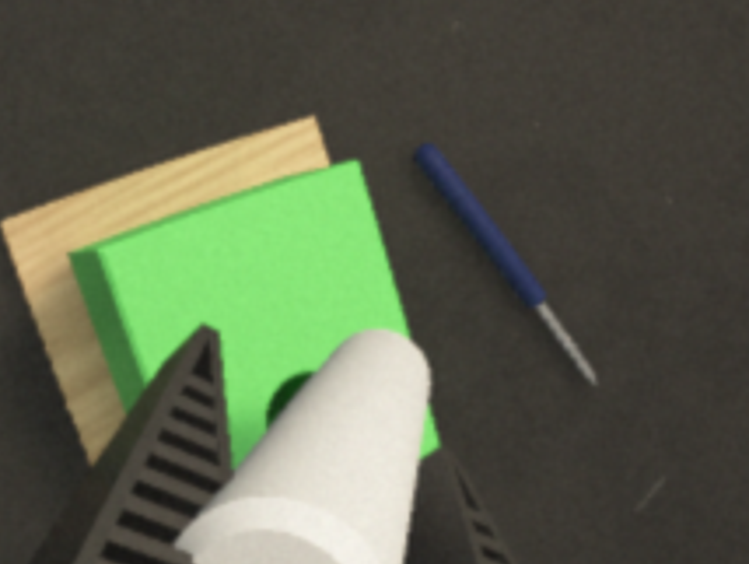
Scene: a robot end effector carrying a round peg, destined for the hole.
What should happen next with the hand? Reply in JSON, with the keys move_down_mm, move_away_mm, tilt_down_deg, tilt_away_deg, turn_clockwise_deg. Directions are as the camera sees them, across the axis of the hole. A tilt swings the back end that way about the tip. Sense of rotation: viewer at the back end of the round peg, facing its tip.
{"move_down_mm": 11.5, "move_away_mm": 3.5, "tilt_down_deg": -13, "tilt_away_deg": 30, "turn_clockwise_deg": 0}
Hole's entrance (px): (309, 417)
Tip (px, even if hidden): (377, 379)
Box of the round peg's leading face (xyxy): [336, 338, 418, 419]
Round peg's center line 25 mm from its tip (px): (364, 408)
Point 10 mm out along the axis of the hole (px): (328, 425)
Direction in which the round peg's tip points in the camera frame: [0.15, -0.27, 0.95]
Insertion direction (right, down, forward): [-0.40, -0.20, 0.89]
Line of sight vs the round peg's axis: 12 deg
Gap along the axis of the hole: 30.4 mm
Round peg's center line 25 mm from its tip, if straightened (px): (448, 398)
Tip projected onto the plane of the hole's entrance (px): (312, 362)
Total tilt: 32 deg
